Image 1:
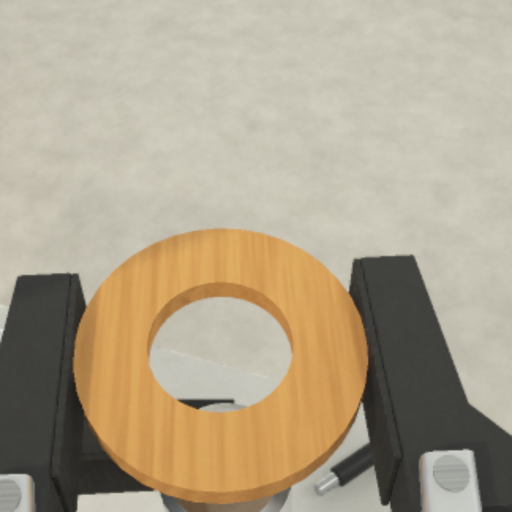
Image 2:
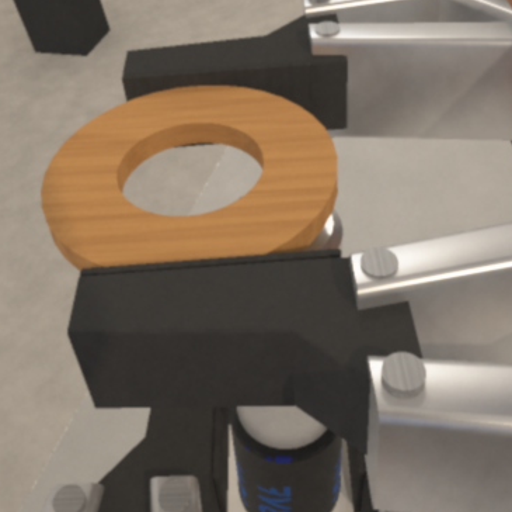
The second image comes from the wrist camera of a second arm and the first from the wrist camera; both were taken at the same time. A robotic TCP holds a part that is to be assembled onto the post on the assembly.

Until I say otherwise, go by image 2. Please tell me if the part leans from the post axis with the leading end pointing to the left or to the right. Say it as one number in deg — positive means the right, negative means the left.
1

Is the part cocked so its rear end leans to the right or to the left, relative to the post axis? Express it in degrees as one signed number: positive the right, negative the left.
-1

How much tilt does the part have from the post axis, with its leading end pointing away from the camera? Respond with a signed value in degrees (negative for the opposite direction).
-2

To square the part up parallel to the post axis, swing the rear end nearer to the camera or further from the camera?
nearer
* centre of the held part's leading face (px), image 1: x=220, y=357
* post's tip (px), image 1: x=224, y=463
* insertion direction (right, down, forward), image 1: [0.07, 0.71, 0.70]
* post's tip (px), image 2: x=279, y=222
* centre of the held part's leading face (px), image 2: x=194, y=186
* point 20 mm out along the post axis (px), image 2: x=275, y=125
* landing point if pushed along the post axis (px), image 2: x=199, y=224
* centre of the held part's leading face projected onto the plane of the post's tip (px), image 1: x=223, y=383

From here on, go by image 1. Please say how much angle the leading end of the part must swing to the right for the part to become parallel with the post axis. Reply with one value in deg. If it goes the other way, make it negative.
2

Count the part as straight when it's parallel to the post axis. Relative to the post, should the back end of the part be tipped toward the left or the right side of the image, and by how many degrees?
Toward the left side, 2 degrees
